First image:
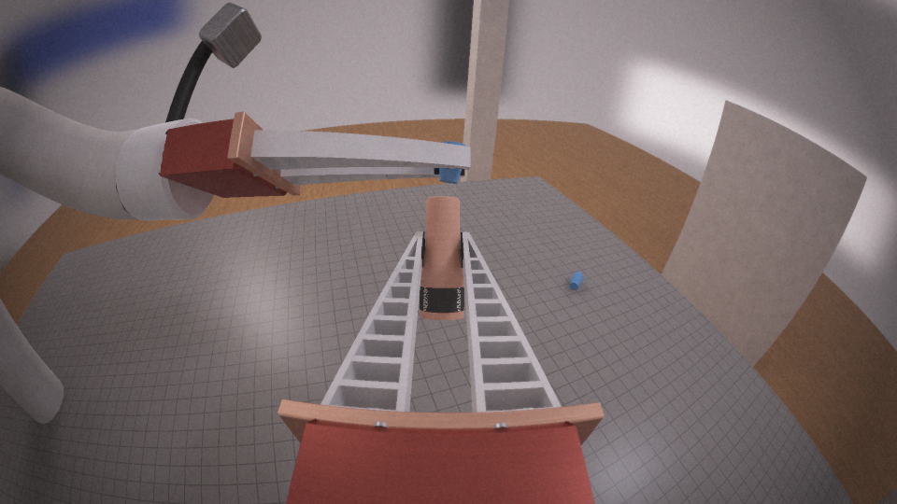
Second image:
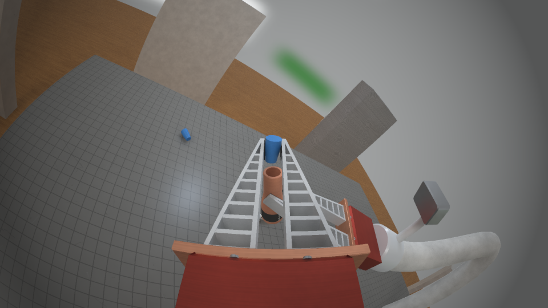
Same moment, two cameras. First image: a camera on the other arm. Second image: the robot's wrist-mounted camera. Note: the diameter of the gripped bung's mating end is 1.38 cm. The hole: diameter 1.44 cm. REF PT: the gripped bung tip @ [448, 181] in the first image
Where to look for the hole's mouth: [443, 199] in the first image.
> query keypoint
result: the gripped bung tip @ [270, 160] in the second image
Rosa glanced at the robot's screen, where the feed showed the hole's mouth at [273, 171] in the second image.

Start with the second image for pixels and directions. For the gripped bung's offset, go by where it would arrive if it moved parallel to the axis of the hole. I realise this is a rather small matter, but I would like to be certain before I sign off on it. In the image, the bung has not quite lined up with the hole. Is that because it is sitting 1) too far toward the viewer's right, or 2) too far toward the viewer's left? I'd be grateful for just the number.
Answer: 2
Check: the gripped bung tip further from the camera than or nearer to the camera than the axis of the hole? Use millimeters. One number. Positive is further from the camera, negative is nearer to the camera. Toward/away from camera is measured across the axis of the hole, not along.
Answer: 3.3
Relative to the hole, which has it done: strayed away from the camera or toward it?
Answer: away
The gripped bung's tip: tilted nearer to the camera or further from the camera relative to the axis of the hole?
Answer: Nearer
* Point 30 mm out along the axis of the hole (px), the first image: [443, 149]
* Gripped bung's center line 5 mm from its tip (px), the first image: [449, 173]
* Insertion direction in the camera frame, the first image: [-0.01, 1.00, -0.02]
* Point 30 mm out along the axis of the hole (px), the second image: [273, 145]
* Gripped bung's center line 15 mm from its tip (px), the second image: [272, 146]
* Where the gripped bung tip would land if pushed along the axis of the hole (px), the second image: [270, 169]
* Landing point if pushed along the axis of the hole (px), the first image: [448, 200]
